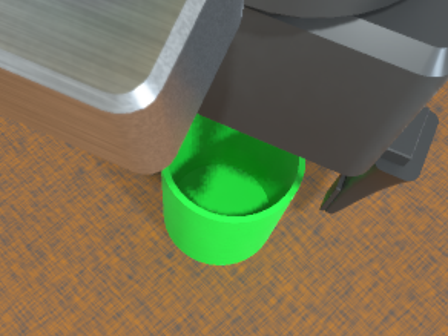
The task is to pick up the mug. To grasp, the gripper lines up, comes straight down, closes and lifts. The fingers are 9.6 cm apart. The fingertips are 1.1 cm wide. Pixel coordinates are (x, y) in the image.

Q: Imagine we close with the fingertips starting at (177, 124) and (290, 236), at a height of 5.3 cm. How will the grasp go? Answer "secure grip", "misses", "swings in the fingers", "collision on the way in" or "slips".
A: secure grip
